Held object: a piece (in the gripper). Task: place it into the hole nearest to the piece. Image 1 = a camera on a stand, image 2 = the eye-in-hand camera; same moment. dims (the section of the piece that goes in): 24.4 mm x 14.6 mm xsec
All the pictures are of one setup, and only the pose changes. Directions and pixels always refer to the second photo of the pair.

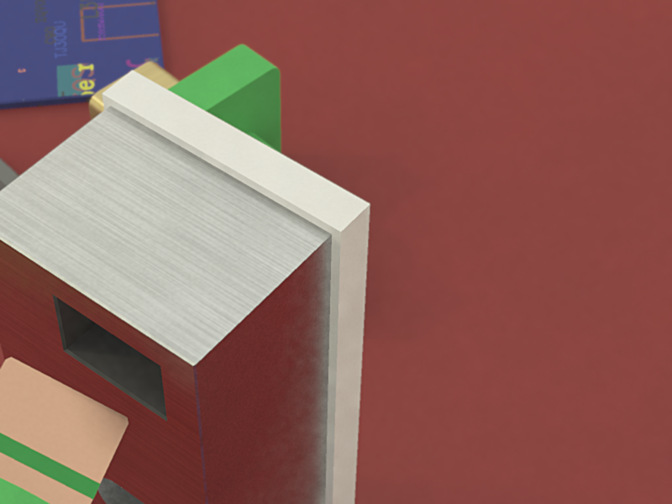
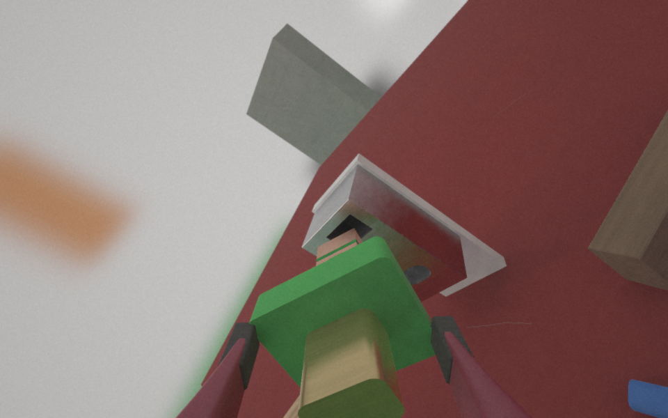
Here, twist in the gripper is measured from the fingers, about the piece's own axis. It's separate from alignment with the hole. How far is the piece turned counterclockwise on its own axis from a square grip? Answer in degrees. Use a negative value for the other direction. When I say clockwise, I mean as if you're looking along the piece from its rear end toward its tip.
28
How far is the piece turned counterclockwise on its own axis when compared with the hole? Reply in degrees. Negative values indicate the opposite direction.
-24
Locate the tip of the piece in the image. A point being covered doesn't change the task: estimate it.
[341, 246]
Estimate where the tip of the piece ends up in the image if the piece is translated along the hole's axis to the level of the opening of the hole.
[346, 229]

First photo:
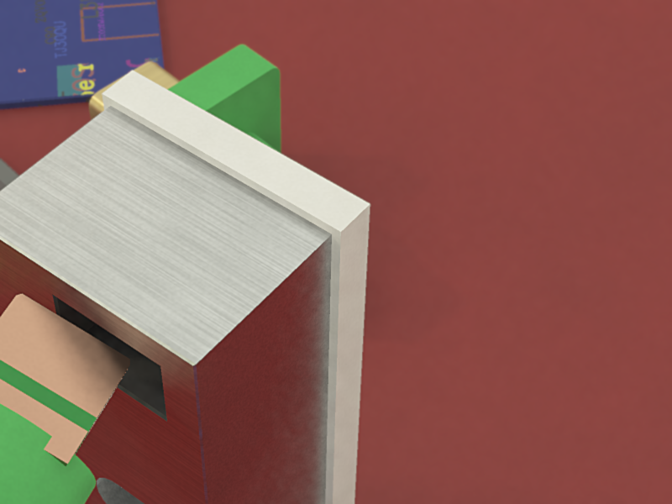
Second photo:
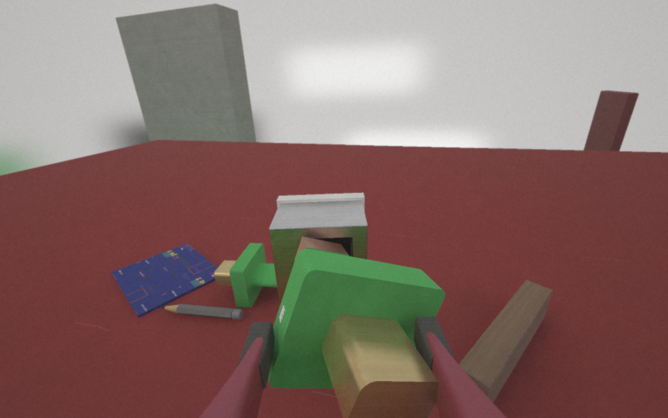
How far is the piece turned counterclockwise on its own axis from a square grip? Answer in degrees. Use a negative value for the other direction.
-22
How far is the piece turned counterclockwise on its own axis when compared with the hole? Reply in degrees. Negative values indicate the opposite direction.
-22
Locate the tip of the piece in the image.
[317, 250]
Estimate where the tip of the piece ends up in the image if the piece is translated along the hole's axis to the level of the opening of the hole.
[318, 247]

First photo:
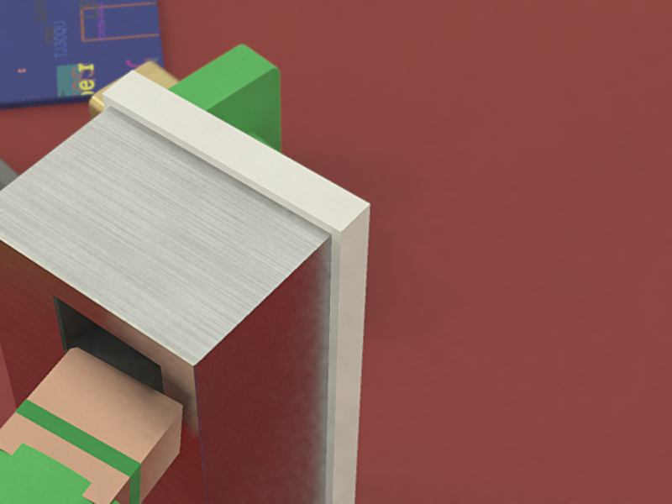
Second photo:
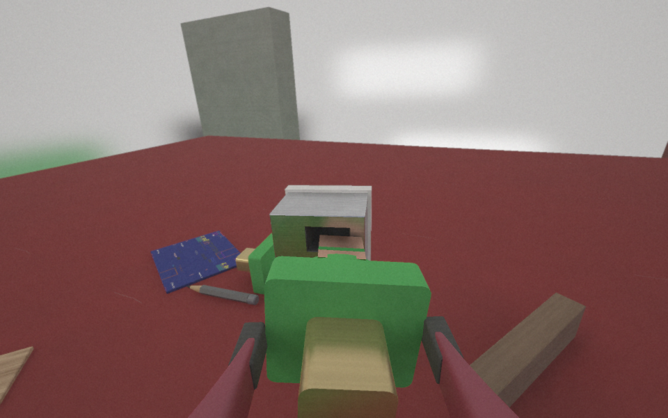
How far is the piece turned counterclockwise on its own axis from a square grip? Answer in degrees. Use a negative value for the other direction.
-6
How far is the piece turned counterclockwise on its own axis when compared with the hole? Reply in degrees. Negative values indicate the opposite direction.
-6
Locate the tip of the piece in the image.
[340, 246]
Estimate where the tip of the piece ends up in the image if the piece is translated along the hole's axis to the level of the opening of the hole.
[340, 243]

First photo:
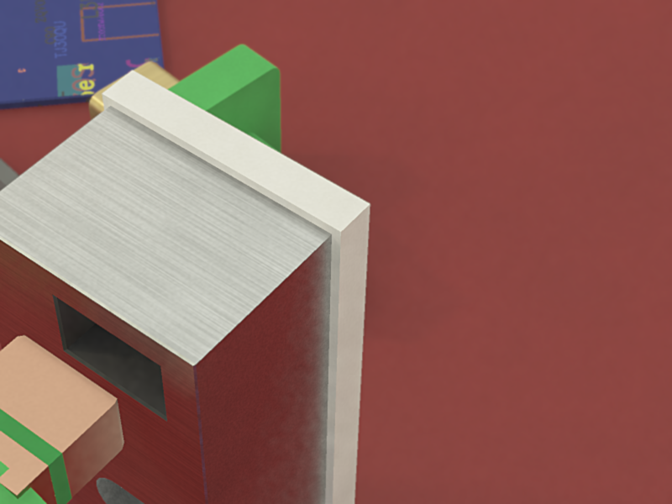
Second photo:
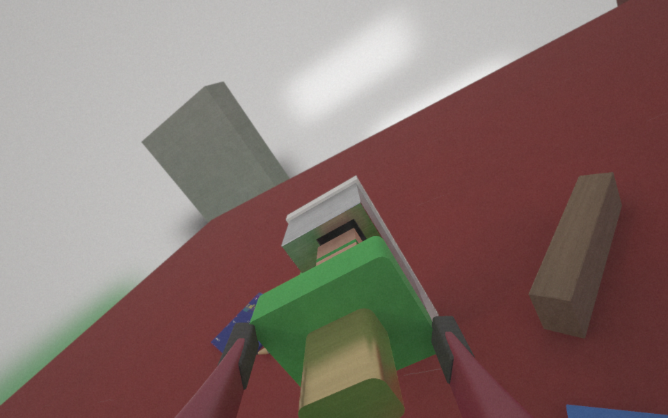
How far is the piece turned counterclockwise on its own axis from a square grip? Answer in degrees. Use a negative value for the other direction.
29
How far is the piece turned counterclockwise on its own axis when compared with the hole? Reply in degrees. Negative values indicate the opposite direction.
0
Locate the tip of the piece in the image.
[342, 246]
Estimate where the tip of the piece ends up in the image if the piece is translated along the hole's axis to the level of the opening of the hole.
[341, 238]

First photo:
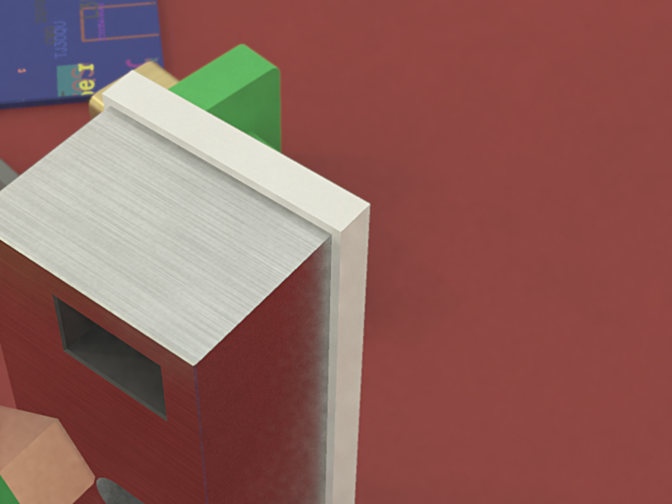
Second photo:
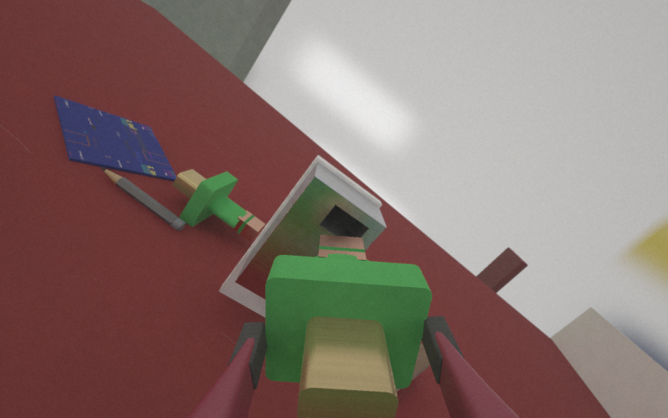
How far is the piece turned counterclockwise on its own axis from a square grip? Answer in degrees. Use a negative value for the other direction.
-7
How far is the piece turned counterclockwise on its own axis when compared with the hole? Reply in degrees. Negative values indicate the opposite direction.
32
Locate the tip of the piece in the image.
[340, 246]
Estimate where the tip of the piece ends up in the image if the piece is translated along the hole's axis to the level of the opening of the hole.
[339, 232]
